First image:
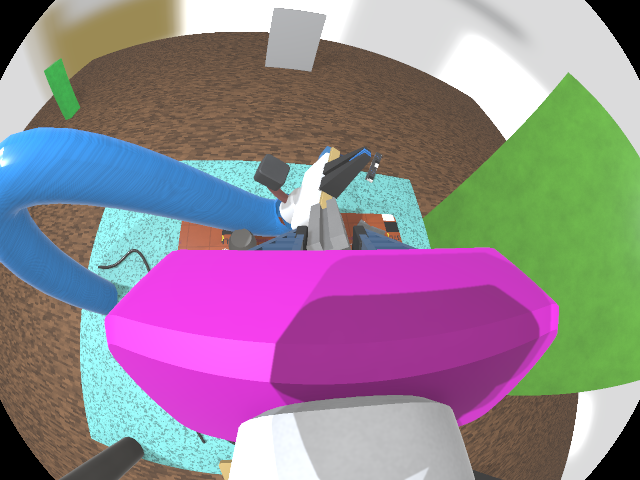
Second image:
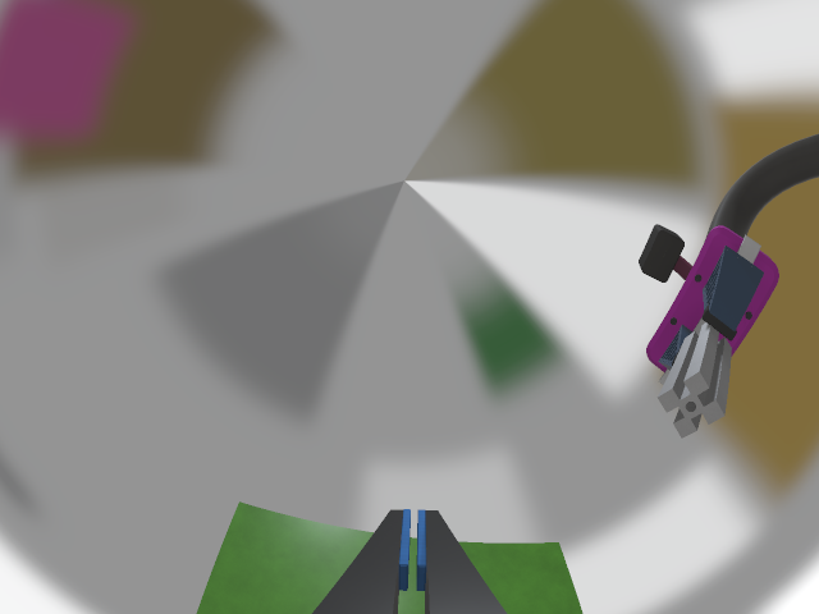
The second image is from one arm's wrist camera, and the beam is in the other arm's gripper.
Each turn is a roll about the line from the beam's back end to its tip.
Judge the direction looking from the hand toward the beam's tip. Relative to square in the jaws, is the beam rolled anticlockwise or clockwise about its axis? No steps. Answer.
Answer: anticlockwise
